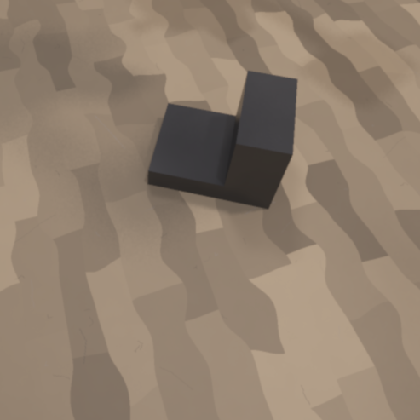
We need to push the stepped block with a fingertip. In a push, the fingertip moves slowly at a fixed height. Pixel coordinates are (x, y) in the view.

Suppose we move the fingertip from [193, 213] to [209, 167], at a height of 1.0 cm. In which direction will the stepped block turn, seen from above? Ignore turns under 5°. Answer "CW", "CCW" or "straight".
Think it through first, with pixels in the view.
In the view, it goes mostly up.
The center of mass is at [237, 143]. Projected to the push's height, it's at [235, 153].
The push's line passes left of the center of mass.
Pushing up, left of the center of mass, turns it clockwise.
Answer: CW
